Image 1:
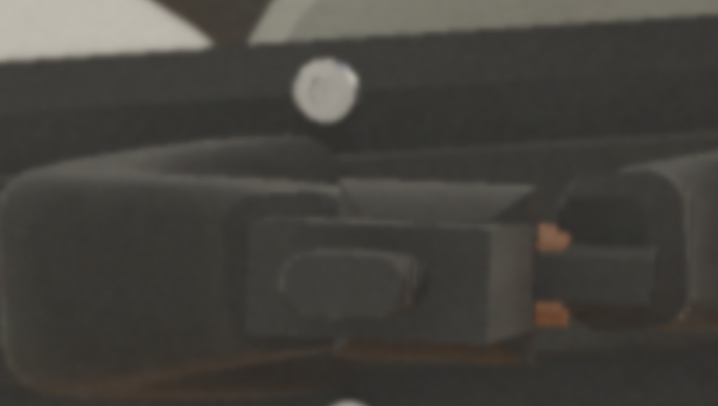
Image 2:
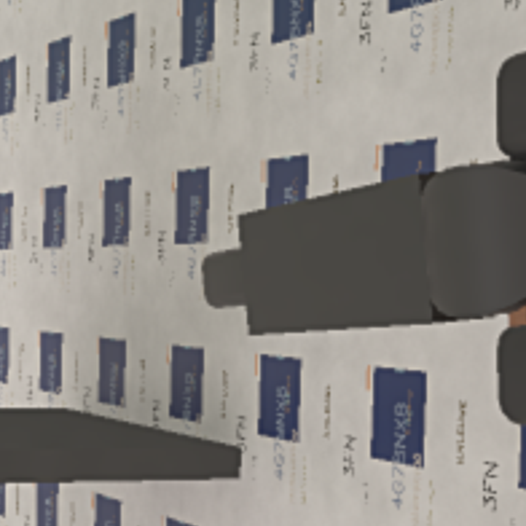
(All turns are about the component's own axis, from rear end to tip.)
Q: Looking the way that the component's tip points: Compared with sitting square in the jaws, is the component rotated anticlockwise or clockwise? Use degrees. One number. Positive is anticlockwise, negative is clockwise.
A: 6
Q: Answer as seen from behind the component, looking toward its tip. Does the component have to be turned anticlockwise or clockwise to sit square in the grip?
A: clockwise
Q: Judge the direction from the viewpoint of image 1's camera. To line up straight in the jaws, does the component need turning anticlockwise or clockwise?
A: anticlockwise
